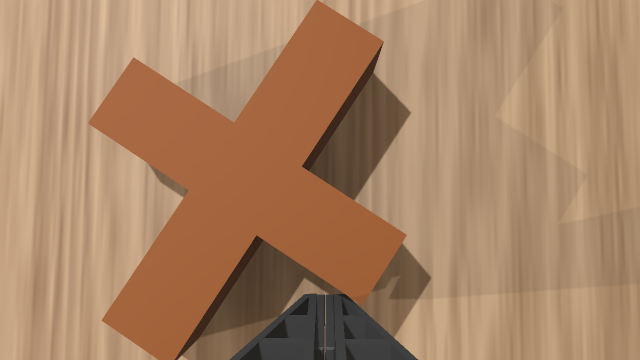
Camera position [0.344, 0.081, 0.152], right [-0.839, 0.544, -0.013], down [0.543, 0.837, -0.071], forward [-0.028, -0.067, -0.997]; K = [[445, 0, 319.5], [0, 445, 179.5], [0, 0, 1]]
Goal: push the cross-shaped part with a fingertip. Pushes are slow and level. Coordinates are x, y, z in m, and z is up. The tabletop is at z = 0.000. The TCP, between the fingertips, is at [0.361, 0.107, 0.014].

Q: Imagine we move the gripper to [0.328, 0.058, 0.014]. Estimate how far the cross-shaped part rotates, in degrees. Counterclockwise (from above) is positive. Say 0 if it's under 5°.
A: 49
